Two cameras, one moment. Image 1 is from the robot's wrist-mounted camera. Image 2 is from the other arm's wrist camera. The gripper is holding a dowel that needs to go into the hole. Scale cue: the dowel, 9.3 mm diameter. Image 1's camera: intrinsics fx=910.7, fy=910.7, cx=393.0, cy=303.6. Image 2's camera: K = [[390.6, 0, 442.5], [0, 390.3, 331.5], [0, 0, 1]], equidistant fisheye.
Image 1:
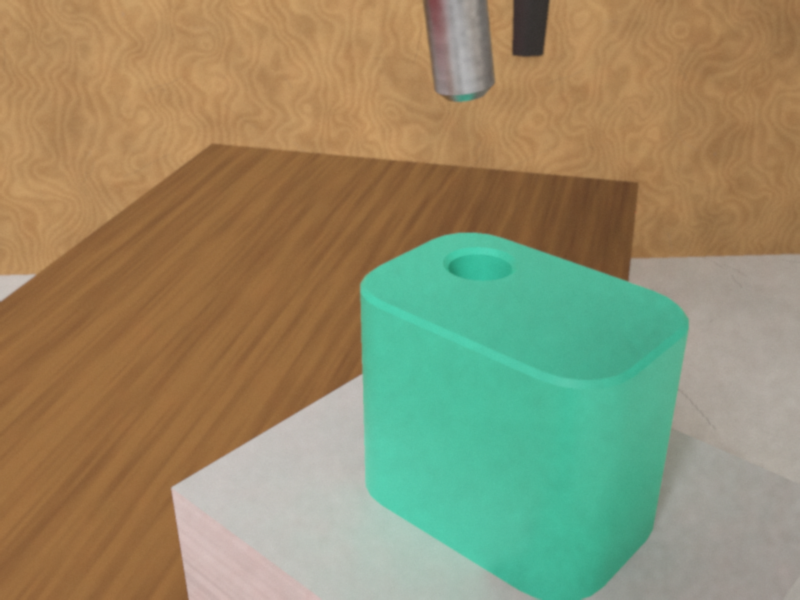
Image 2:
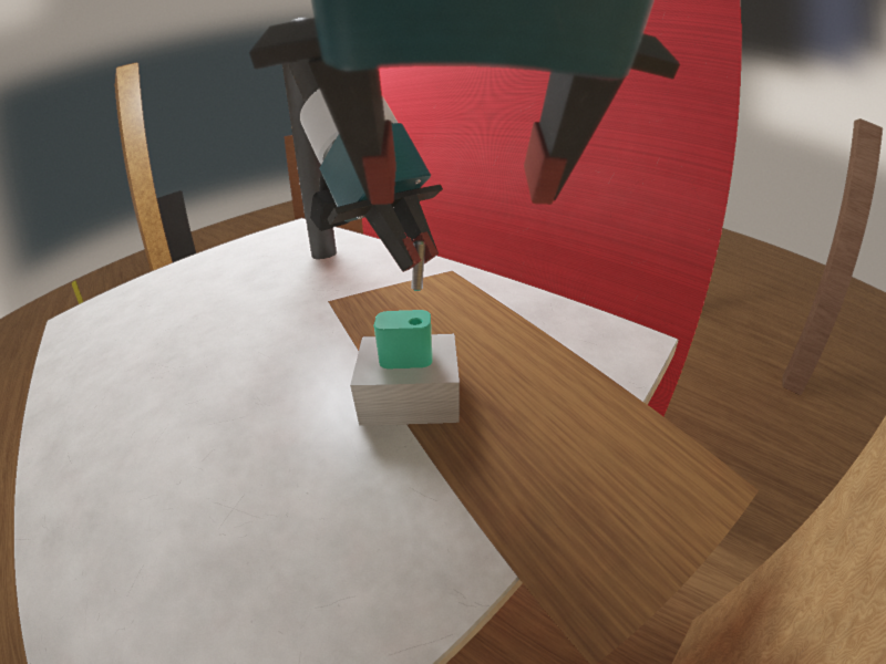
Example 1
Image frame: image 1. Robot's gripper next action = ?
Swing the dowel's upper end 8 degrees right, pivoting on its lower end. Move the dowel 0.0034 m right. Then guide it straight in.
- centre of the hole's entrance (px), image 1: [480, 263]
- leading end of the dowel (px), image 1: [465, 95]
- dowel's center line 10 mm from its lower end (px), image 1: [458, 28]
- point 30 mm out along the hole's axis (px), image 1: [488, 84]
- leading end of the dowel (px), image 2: [416, 289]
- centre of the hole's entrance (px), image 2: [415, 321]
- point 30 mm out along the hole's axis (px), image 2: [413, 289]
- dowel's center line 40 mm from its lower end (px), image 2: [419, 241]
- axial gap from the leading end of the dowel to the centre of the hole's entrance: 0.0283 m
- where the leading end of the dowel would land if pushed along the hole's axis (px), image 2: [418, 320]
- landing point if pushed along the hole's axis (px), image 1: [459, 262]
